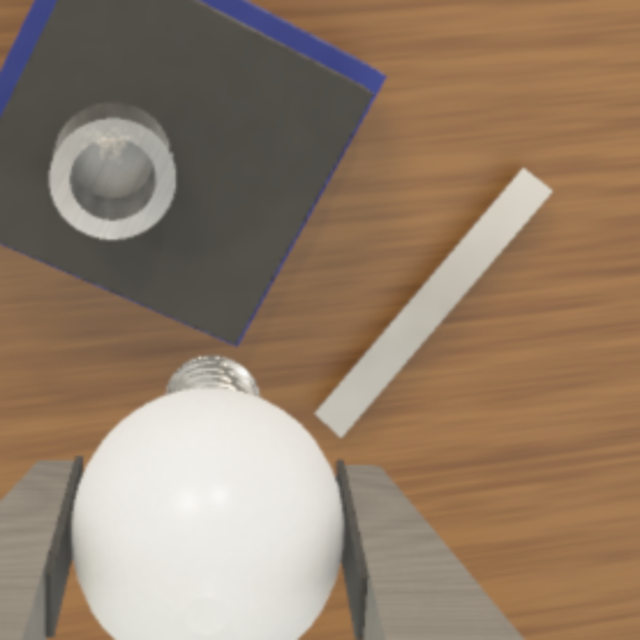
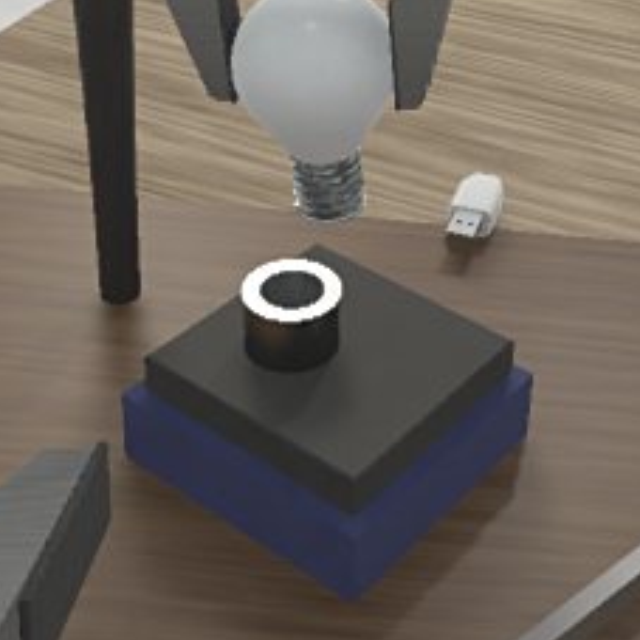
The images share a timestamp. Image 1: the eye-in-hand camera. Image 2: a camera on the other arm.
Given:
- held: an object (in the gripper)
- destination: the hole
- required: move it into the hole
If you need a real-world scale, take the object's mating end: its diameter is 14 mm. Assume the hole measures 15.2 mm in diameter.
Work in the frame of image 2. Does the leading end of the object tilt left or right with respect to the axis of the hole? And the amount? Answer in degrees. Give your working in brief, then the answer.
Leading end at (331, 207)
30 mm back along its center line: (317, 72)
If it were straight, that would be at (334, 74)
The difference has a component of 16.7 px left
At about 5.33 px/mm, that's 16.7 / 5.33 = 3.1 mm
Its back end leans asin(3.1 / 30) = 6° that way, so its leading end points right
Answer: Right, 6 degrees
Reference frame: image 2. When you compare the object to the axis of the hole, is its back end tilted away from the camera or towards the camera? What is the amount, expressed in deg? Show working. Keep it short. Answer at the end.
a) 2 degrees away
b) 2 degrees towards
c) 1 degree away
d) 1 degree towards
If it were straight, the object would be seen about 56° from end-on
It's seen about 58° from end-on
Its back end leans 58 - 56 = 2° away from the camera, so its leading end points towards the camera
Answer: a
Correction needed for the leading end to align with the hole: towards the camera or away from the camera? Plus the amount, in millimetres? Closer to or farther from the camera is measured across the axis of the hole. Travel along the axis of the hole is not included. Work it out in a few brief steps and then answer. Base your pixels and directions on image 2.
Image 2: leading end at (331, 207), hole at (292, 289)
Image 1: leading end at (211, 396), hole at (113, 179)
Let g be the gap along the axis, d the offset away from image 2's camera, and s the offset to the right in image 2
s ≈ 7.9 mm
In image 2 it looks 16.0 mm out along the axis: 0.8 g + 0.6 d - 0.01 s = 16.0
In image 1 it looks 32.2 mm out along the axis: 0.27 g - 0.93 d - 0.24 s = 32.2
Solving: g = 39.1 mm, d = -25.3 mm
Answer: Away, 25.3 mm
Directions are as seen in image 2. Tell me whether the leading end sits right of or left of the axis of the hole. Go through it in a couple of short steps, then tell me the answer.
Leading end at (331, 207), hole at (292, 289)
Gap along the axis ≈ 39.2 mm
Pushed straight in, it lands at (327, 362)
Its miss has a component of 36.4 px right
Scale that way ≈ 4.62 px/mm
Offset = 36.4 / 4.62 = 7.9 mm
Answer: Right
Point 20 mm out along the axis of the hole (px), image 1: (113, 213)
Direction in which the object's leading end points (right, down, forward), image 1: [-0.03, -0.24, 0.97]
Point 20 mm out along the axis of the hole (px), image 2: (292, 215)
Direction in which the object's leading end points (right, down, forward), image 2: [0.03, 0.90, 0.43]
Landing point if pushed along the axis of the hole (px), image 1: (191, 296)
